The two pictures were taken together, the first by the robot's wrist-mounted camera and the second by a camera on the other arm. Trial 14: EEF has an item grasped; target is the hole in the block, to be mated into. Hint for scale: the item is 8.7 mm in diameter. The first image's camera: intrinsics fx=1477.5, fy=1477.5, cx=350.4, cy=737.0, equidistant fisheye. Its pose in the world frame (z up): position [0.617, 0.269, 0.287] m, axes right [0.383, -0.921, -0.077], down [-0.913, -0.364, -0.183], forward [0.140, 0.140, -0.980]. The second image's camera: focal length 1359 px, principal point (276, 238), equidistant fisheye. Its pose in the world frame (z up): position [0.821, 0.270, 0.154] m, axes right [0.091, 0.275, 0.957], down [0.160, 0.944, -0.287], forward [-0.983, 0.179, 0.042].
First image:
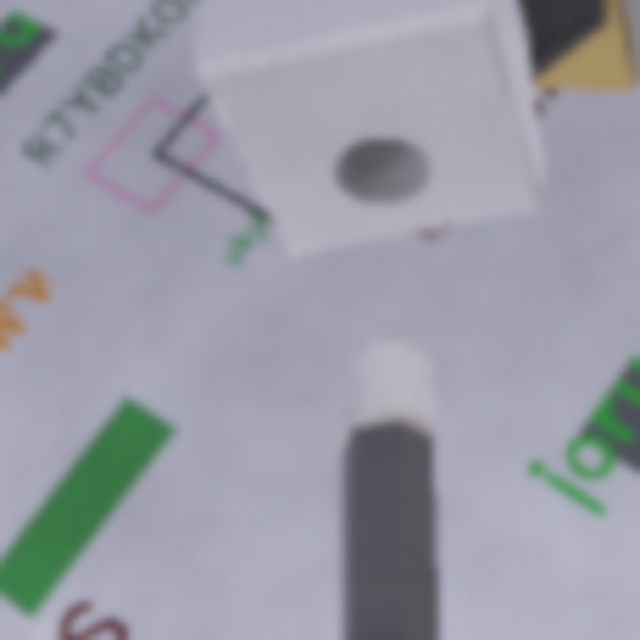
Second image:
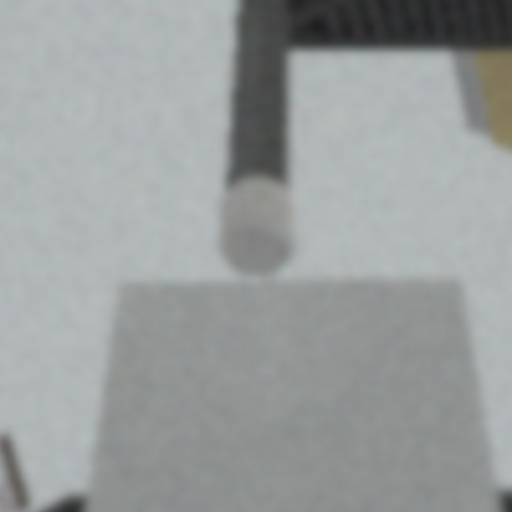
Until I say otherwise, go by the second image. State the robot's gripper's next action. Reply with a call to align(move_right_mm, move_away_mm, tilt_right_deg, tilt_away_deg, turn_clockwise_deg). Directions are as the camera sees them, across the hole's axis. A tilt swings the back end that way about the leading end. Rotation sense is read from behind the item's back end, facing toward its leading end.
align(-0.1, -0.2, 0, 0, 0)
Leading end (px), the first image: (385, 362)
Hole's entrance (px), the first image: (382, 171)
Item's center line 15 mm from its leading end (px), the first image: (388, 495)
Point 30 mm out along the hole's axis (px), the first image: (388, 400)
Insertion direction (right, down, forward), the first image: [-0.01, -0.93, 0.38]
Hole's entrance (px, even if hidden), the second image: (252, 401)
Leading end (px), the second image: (256, 250)
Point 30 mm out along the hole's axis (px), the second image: (256, 226)
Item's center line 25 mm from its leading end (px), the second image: (259, 137)
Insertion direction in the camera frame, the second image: [0.00, 0.58, -0.82]
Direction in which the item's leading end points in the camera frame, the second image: [0.00, 0.57, -0.82]
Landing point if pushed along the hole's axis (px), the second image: (253, 402)
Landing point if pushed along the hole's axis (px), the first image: (380, 171)
